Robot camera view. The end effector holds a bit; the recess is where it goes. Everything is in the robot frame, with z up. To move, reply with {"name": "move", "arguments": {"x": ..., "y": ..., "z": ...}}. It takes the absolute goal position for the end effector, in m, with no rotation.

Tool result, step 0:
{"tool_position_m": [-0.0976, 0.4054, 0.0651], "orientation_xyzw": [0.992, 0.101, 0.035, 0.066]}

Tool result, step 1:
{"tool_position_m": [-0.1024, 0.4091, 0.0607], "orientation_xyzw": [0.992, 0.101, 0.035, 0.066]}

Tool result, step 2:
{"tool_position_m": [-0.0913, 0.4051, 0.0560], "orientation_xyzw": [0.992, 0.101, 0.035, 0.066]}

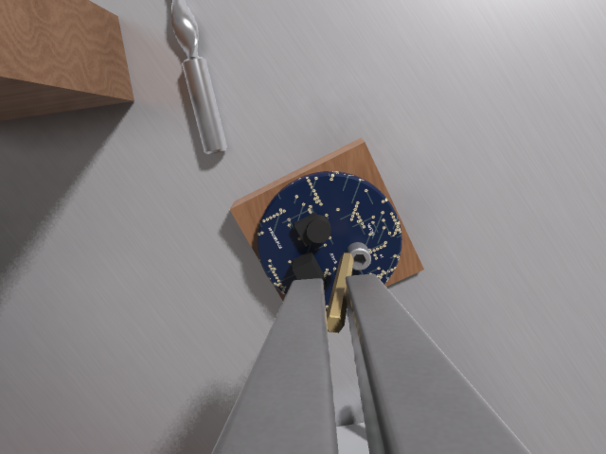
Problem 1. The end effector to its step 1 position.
{"name": "move", "arguments": {"x": -0.1024, "y": 0.4091, "z": 0.0607}}
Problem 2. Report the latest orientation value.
[0.992, 0.101, 0.035, 0.066]
